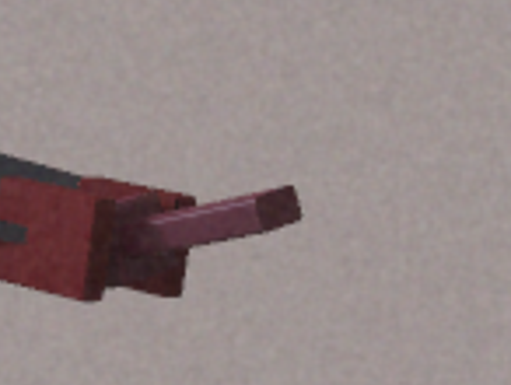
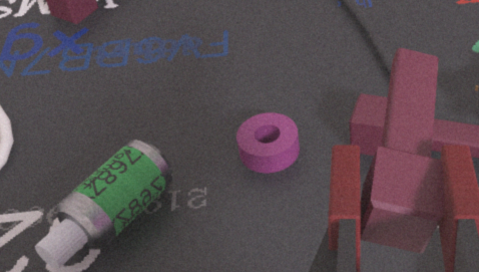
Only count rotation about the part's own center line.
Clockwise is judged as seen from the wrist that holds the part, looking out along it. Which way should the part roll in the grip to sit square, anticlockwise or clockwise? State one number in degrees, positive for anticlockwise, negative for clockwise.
+12
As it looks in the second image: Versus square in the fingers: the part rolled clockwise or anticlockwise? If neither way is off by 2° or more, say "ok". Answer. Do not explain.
Clockwise
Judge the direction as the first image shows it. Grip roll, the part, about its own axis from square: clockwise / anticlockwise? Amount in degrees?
Anticlockwise, 12°
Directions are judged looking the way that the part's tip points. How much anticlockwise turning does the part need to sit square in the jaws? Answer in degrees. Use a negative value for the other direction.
+12
